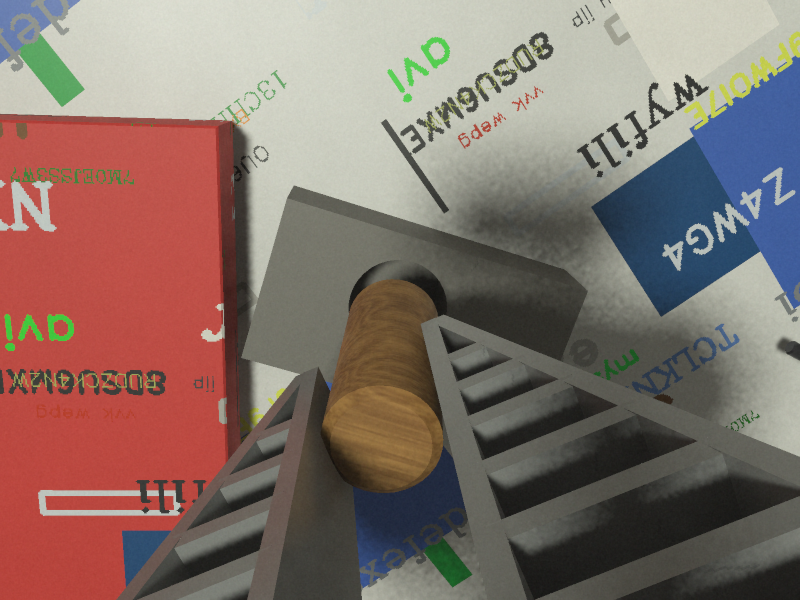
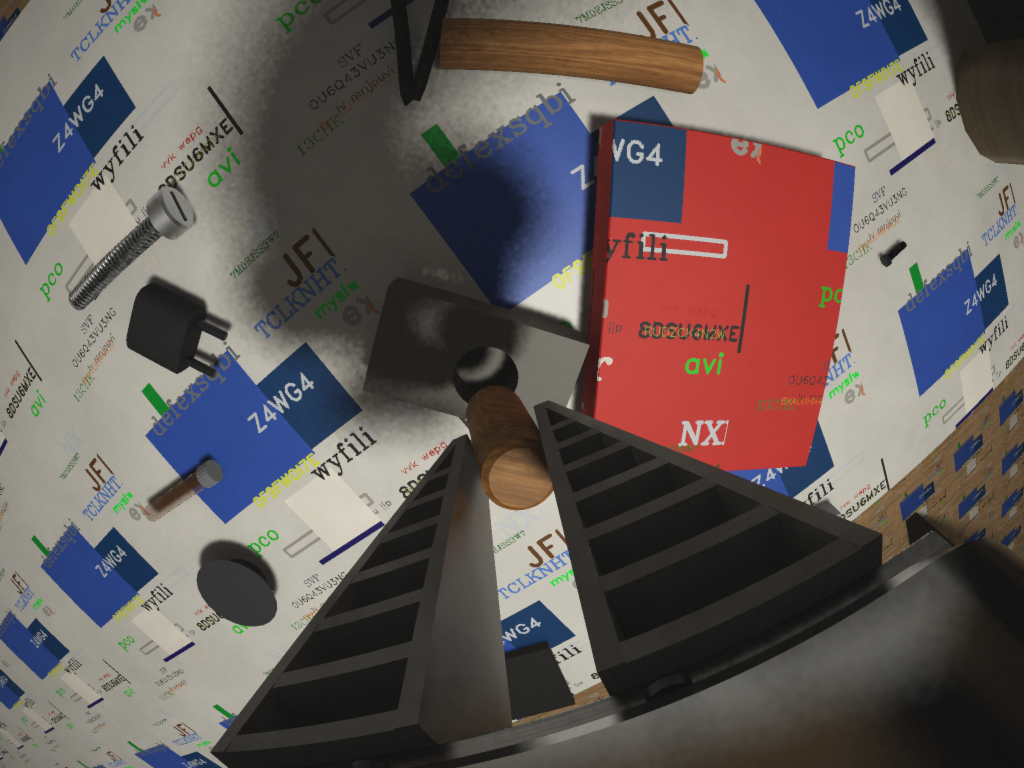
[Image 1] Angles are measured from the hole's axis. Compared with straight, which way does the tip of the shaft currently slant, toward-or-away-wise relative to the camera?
Toward the camera
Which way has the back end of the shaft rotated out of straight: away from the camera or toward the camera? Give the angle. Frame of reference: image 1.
Away from the camera, 3.9°
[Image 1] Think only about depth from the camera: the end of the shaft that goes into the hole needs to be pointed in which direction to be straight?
Away from the camera
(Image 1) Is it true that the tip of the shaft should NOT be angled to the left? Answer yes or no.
no
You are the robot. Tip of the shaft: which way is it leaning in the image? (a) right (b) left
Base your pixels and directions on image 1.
a
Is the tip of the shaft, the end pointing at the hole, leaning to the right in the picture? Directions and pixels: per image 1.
Yes
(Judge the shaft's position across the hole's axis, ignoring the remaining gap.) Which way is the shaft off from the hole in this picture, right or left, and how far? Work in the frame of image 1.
Left, 1.5 mm
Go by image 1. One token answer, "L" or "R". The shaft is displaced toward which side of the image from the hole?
L
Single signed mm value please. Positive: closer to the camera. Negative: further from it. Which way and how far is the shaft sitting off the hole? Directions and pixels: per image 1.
4.9
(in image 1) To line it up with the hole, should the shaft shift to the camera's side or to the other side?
the other side
